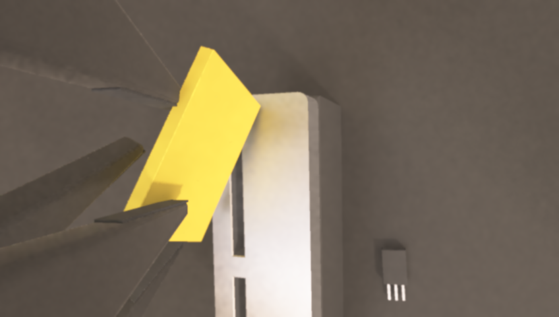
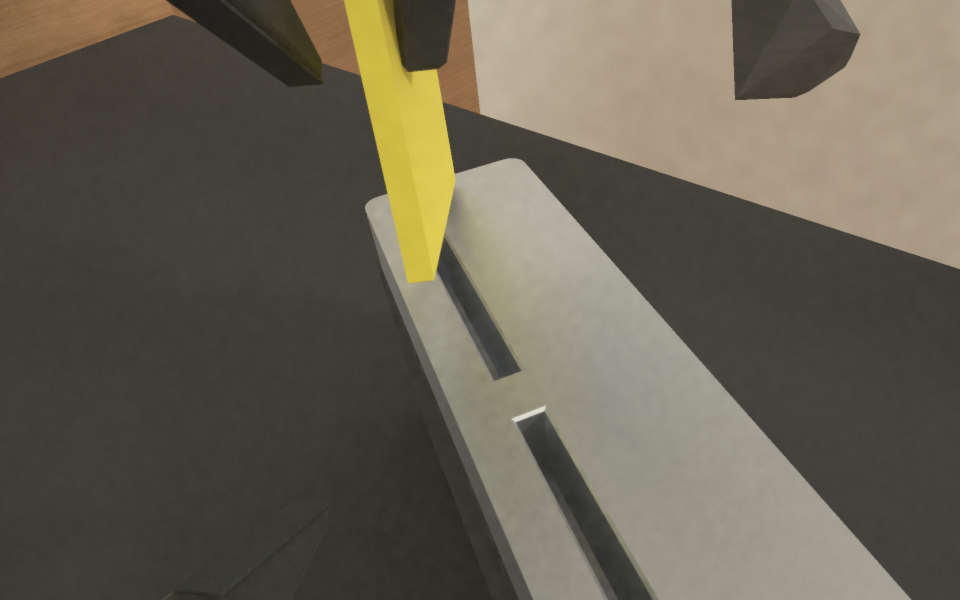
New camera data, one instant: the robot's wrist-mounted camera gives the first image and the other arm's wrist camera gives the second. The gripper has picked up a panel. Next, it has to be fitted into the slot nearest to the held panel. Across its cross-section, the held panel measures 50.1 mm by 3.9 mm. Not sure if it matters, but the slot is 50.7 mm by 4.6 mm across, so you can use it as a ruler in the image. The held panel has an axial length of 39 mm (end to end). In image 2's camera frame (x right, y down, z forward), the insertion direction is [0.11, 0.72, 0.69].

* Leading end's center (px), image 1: (226, 170)
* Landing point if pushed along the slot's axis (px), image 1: (236, 168)
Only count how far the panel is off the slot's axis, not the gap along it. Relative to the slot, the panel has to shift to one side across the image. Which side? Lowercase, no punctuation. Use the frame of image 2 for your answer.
right
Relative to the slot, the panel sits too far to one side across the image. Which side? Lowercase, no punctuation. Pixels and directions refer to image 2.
left
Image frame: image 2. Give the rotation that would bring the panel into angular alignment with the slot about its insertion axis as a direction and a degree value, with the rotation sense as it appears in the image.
anticlockwise 20 deg
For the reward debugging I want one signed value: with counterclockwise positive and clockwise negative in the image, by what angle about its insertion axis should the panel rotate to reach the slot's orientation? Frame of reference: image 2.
20°
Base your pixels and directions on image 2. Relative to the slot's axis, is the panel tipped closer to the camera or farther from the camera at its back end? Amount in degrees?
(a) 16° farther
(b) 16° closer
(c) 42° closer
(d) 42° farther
a
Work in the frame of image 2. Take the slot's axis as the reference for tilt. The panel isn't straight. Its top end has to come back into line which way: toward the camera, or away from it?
toward
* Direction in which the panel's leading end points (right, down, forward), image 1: [0.25, 0.22, 0.94]
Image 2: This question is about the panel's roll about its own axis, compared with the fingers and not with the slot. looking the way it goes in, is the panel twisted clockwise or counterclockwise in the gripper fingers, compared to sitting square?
clockwise
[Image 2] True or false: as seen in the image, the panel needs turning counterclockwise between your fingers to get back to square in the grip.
True
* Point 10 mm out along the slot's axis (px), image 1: (224, 191)
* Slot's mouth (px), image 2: (454, 276)
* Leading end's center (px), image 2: (436, 222)
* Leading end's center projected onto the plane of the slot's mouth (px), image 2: (442, 254)
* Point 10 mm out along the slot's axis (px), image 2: (446, 232)
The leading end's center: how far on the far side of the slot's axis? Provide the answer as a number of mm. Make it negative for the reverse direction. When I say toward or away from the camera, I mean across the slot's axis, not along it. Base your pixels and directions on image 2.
6.7
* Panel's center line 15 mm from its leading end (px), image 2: (420, 140)
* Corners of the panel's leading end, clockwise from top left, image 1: (251, 102), (260, 106), (201, 241), (191, 236)
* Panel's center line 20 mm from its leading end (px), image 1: (200, 157)
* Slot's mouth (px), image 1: (236, 187)
